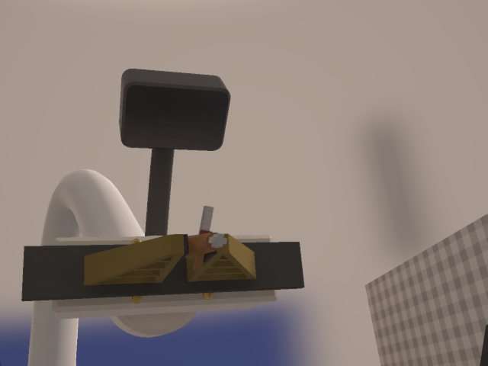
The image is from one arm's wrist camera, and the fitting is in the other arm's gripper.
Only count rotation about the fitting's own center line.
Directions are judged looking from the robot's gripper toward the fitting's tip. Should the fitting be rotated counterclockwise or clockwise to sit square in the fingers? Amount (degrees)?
12° clockwise

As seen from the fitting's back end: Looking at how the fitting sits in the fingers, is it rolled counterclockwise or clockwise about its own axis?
Counterclockwise
